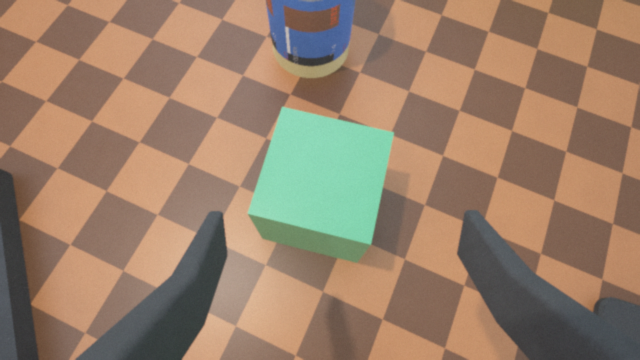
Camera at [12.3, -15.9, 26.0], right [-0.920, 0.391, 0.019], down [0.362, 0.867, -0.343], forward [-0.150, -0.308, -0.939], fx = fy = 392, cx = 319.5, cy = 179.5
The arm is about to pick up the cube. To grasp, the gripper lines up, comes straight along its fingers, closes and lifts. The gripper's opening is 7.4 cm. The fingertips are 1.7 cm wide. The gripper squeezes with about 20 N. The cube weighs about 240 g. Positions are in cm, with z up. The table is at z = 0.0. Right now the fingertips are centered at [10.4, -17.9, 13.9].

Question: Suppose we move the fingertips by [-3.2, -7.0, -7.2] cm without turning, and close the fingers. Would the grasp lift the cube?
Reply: Yes.
